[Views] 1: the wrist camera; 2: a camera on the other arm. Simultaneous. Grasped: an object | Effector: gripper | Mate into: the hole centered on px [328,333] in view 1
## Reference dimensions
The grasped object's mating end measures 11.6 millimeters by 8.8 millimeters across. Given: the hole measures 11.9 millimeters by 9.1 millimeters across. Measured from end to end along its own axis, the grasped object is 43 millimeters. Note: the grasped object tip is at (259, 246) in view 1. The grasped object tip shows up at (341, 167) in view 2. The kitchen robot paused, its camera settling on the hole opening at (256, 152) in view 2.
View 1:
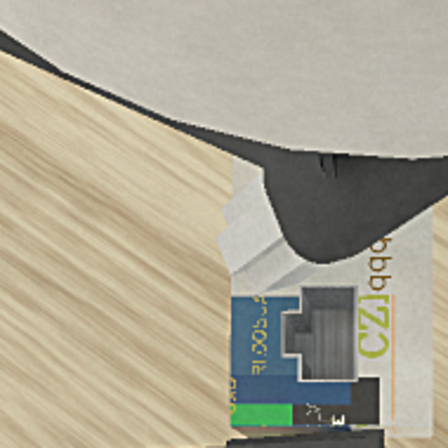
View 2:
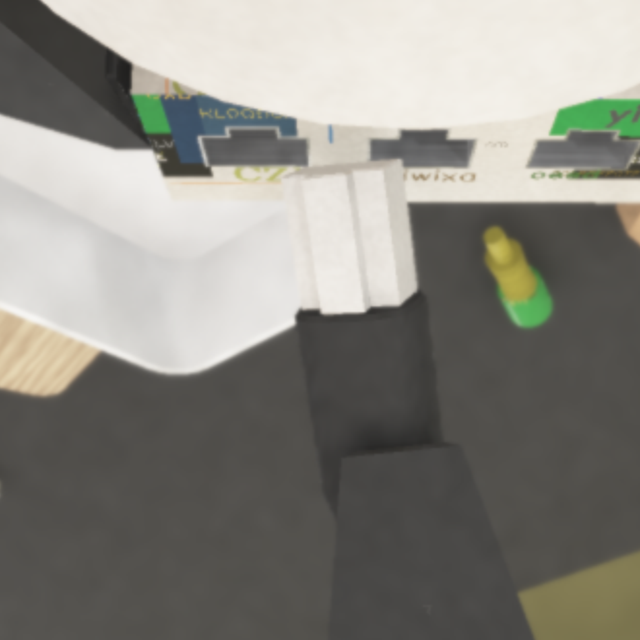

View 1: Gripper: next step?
Swing the object's tail end 33° left and 8° down in the image, pivoting on its leading end. Turn it 23° clockwise, as seen from its tail end. Move the object 8.2 mm right and 10.0 mm down in the image. Then guide it straight in.
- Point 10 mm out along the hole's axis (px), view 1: (322, 319)
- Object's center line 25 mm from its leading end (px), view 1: (358, 170)
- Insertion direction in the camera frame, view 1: [0.03, 0.08, 1.00]
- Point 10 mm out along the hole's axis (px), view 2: (254, 231)
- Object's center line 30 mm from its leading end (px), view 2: (377, 424)
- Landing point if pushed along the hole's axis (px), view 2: (341, 117)
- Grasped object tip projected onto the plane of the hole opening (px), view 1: (265, 257)
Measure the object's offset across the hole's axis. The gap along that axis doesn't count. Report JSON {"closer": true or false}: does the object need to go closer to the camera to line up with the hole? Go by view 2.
{"closer": false}
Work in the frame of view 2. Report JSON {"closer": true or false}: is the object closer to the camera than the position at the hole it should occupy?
{"closer": true}
